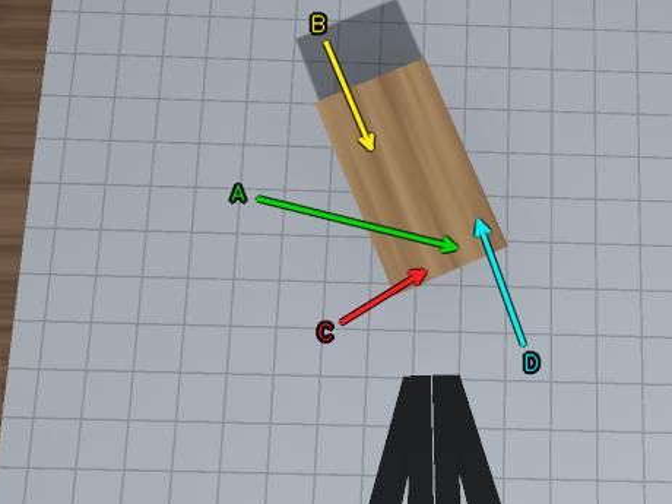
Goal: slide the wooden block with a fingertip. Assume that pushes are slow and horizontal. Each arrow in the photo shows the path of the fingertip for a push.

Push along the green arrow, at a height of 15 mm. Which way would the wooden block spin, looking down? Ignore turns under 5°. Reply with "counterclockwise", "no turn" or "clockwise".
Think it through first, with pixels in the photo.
The push goes from (258, 198) to (455, 247).
In the photo, it goes mostly right.
The center of mass is at (410, 177).
The push's line passes below the center of mass.
Pushing right, below the center of mass, turns it counterclockwise.
Answer: counterclockwise
